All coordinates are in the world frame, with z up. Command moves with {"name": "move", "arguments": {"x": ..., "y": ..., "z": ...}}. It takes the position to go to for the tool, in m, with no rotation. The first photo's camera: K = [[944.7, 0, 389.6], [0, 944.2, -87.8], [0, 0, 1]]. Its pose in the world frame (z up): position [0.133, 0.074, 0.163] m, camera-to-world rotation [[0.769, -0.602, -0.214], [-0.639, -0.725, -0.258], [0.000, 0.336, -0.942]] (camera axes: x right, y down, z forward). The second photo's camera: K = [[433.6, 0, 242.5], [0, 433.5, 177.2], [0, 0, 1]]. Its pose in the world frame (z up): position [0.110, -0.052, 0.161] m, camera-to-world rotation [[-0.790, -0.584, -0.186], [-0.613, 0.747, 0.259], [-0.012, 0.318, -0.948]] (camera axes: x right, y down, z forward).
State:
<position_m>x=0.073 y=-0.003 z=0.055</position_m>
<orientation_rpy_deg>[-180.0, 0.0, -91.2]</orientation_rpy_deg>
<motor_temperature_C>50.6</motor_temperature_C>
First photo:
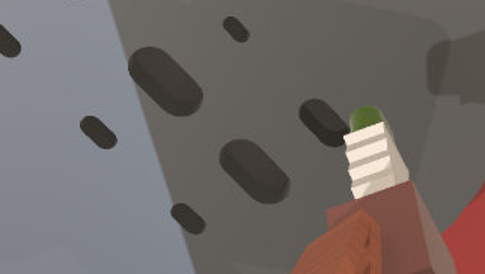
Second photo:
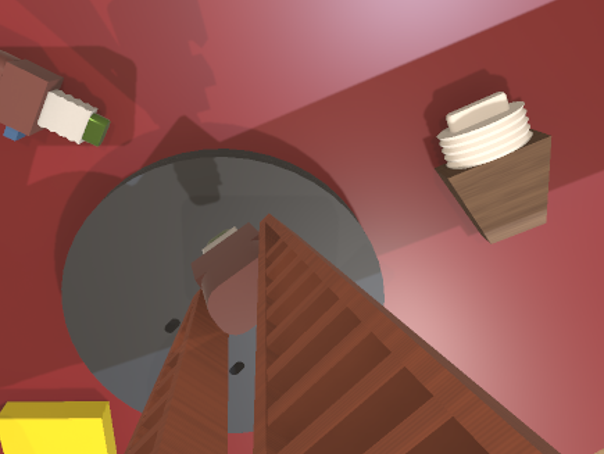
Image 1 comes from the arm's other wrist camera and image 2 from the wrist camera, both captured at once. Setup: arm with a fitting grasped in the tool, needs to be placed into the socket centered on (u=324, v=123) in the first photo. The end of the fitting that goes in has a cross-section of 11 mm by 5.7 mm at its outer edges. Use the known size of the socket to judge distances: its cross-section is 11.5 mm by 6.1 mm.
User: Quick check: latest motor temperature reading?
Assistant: 50.6 C
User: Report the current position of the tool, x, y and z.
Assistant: x=0.073 y=-0.003 z=0.055
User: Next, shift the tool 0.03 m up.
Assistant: {"name": "move", "arguments": {"x": 0.073, "y": -0.003, "z": 0.085}}
